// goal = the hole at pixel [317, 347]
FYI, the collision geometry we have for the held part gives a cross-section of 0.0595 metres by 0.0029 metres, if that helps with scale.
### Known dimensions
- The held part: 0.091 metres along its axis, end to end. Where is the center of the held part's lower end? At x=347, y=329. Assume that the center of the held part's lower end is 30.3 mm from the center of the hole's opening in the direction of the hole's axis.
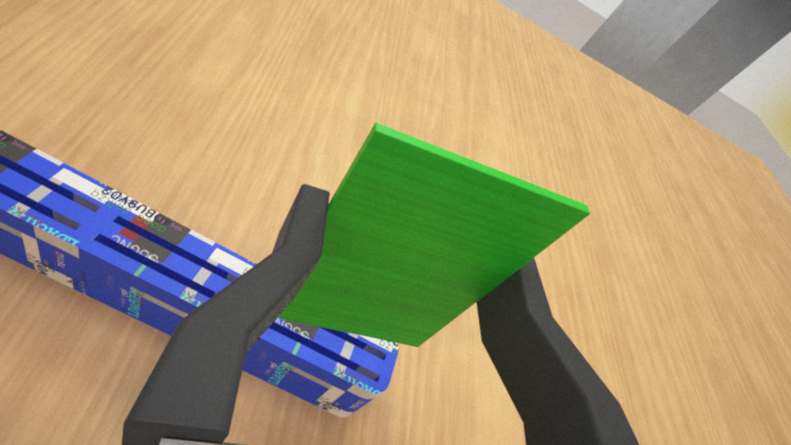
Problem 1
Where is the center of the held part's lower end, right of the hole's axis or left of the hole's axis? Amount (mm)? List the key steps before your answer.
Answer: Tip at x=347, y=329, hole at x=317, y=347
Gap along the axis ≈ 30.3 mm
Pushed straight in, it lands at x=320, y=358
Its miss has a component of 4.0 px right
Scale that way ≈ 2.31 px/mm
Offset = 4.0 / 2.31 = 1.7 mm
=> 1.7 mm right

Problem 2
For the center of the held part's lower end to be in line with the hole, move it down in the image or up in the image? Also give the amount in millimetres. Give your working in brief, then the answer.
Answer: Tip at x=347, y=329, hole at x=317, y=347
Gap along the axis ≈ 30.3 mm
Pushed straight in, it lands at x=320, y=358
Its miss has a component of 9.5 px down in the image
Scale that way ≈ 2.3 px/mm
Offset = 9.5 / 2.3 = 4.1 mm
=> 4.1 mm up

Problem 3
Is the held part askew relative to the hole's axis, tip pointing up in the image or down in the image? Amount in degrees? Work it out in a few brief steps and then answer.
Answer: Tip at x=347, y=329
50 mm back along its center line: x=410, y=261
If it were straight, that would be at x=410, y=261
The difference has a component of 0.0 px up in the image
At about 2.83 px/mm, that's 0.0 / 2.83 = 0.0 mm
Its rear end leans asin(0.0 / 50) = 0° that way
=> 0°

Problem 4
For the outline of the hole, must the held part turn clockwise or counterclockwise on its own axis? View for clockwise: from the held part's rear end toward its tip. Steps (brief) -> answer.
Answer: Across its tip, its midline runs from x=267, y=312 to x=417, y=344
Matched to the hole, that would run from x=275, y=291 to x=415, y=364
So it's rolled about 16° counterclockwise
=> clockwise
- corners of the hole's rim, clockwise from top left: x=255, y=312, x=380, y=375, x=377, y=382, x=251, y=318
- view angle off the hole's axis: 28°
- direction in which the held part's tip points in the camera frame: [-0.44, 0.56, 0.70]
